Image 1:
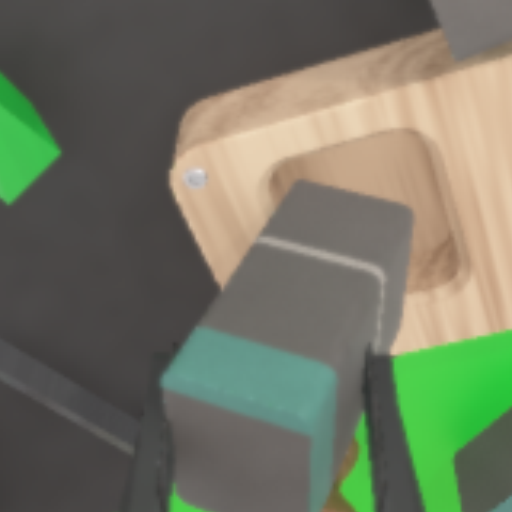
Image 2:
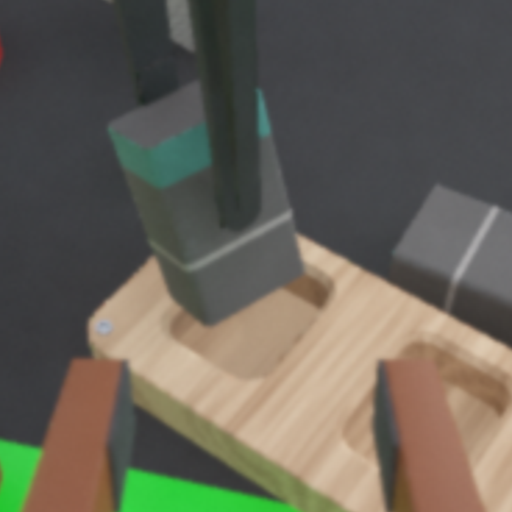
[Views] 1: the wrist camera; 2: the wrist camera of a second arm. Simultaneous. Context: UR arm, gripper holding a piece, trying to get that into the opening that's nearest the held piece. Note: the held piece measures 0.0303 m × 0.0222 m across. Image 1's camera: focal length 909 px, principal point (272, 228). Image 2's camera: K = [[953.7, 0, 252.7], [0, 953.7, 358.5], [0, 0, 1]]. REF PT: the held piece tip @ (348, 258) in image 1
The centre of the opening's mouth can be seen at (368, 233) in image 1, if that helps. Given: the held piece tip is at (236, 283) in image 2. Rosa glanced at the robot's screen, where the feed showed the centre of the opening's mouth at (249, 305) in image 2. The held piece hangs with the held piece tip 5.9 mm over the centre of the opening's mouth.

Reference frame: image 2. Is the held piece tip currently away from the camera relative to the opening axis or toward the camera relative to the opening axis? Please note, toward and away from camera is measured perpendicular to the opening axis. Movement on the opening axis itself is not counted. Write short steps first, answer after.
Image 2: tip at (236, 283), opening at (249, 305)
Image 1: tip at (348, 258), opening at (368, 233)
Let g be the gap along the axis, d the offset away from image 2's camera, and s the offset to the right in image 2
s ≈ -3.0 mm
In image 2 it looks 5.7 mm out along the axis: 0.6 g + 0.8 d + 0.01 s = 5.7
In image 1 it looks 4.1 mm out along the axis: 0.62 g - 0.51 d - 0.59 s = 4.1
Solving: g = 6.0 mm, d = 2.7 mm
Answer: away
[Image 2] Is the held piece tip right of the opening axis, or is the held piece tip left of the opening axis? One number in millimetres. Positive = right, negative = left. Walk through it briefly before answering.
Tip at (236, 283), opening at (249, 305)
Gap along the axis ≈ 5.9 mm
Pushed straight in, it lands at (237, 298)
Its miss has a component of 11.5 px left
Scale that way ≈ 3.87 px/mm
Offset = 11.5 / 3.87 = 3.0 mm
Answer: -3.0
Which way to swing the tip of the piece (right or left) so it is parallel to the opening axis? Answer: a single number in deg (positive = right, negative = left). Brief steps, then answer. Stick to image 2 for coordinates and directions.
Tip at (236, 283)
30 mm back along its center line: (205, 180)
If it were straight, that would be at (233, 201)
The difference has a component of 27.8 px left
At about 4.32 px/mm, that's 27.8 / 4.32 = 6.4 mm
Its tail end leans asin(6.4 / 30) = 12° that way, so its tip points right
Answer: -12
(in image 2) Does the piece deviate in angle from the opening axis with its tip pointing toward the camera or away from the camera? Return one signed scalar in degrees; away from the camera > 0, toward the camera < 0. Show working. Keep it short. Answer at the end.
If it were straight, the piece would be seen about 39° from end-on
It's seen about 57° from end-on
Its tail end leans 57 - 39 = 18° away from the camera, so its tip points toward the camera
Answer: -18
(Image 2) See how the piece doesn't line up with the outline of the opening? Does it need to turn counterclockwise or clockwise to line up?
counterclockwise
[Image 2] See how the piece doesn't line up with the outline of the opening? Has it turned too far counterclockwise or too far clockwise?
clockwise
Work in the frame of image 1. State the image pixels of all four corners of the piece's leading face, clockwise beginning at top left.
(291, 176), (416, 206), (400, 334), (290, 302)
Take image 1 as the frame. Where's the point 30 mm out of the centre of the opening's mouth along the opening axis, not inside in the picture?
(380, 350)
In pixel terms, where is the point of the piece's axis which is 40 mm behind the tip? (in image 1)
(260, 420)
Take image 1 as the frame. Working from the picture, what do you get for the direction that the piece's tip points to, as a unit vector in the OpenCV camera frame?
[0.39, -0.58, 0.72]
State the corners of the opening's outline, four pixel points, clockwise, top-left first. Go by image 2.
(247, 235), (337, 285), (251, 384), (158, 326)
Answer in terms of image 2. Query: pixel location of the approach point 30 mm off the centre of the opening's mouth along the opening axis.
(247, 227)
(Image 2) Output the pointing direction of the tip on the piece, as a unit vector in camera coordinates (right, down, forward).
[0.24, 0.76, 0.61]
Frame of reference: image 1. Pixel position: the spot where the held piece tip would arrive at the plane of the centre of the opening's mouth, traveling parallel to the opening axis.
(346, 238)
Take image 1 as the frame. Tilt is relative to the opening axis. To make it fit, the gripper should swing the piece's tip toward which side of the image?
Left
